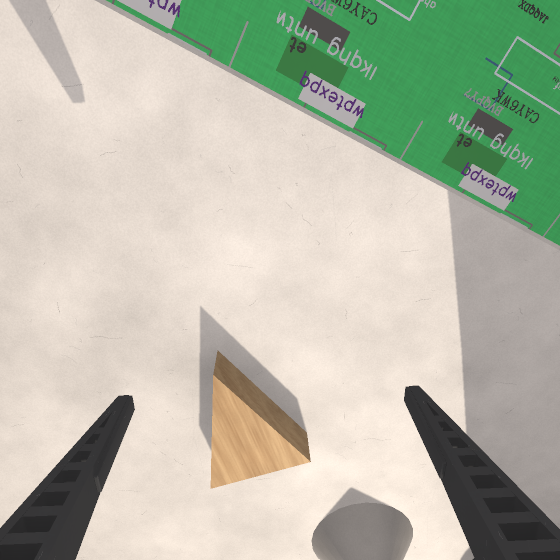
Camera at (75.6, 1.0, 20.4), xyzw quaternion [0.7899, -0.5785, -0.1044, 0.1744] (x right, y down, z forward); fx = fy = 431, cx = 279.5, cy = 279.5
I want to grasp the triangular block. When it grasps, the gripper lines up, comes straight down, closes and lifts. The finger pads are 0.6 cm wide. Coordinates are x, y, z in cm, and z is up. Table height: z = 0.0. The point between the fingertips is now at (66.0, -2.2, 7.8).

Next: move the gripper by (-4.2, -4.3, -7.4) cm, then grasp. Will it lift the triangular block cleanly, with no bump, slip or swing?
No.

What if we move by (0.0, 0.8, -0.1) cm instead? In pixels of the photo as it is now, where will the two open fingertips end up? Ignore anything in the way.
(114, 394) and (384, 386)

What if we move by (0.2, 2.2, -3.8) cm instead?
(108, 328) and (335, 321)

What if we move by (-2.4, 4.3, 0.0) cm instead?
(3, 426) and (273, 416)

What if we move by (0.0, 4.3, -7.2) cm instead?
(87, 287) and (284, 282)
